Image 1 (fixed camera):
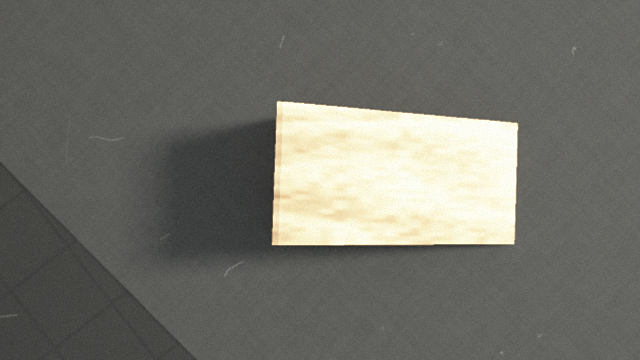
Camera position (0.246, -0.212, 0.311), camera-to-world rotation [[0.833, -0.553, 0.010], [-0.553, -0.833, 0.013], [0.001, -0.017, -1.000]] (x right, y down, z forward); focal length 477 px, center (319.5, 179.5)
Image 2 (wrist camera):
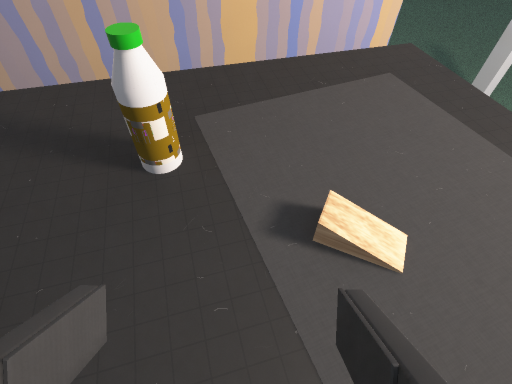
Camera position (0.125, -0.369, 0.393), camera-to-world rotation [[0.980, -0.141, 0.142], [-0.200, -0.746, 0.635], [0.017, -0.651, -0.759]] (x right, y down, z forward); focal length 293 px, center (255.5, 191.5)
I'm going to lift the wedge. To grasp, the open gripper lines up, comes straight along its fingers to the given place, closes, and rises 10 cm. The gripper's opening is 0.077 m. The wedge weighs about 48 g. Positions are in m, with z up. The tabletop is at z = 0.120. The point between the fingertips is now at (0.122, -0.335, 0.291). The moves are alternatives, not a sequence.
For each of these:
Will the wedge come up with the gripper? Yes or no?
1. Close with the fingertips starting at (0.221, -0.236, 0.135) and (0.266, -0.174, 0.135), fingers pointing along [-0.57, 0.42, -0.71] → Yes
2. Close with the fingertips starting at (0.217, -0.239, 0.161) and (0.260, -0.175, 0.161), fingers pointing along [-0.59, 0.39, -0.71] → No
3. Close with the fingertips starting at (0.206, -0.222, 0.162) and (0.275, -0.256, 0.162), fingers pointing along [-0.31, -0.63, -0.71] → No
